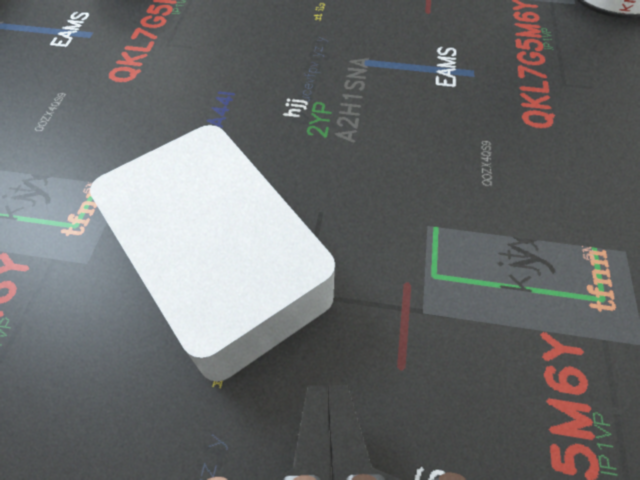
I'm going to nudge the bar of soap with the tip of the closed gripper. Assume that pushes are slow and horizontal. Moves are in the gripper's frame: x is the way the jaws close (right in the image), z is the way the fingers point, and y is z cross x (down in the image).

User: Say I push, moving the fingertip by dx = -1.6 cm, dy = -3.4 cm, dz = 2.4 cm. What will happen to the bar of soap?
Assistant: It slides, and turns counterclockwise by about 10° (seen from above).

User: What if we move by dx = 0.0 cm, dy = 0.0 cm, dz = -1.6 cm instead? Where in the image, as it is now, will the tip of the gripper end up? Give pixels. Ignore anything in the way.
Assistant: [329, 451]

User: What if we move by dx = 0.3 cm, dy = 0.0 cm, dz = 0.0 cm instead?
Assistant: [338, 422]
